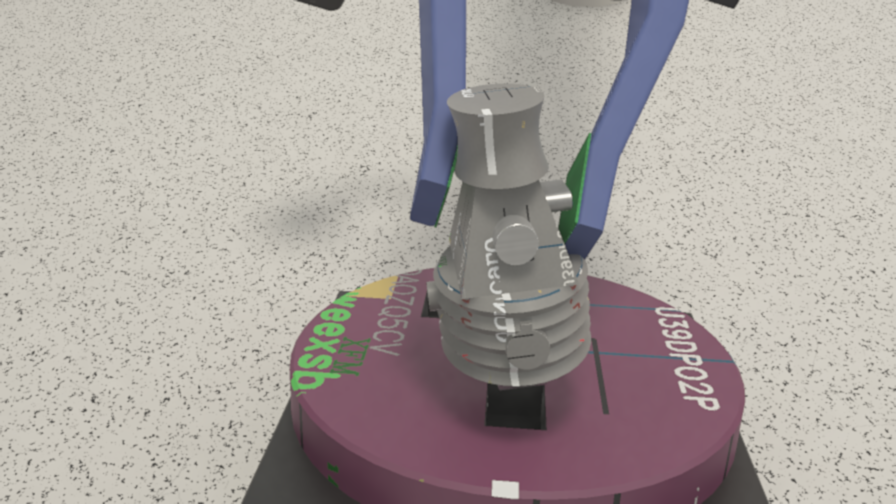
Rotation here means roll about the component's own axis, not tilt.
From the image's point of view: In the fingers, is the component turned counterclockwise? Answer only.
Yes
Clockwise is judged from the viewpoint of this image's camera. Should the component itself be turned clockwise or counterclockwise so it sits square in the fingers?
Clockwise
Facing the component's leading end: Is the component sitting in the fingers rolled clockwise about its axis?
Yes
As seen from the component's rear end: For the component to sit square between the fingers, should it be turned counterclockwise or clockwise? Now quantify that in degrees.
Clockwise, 8°
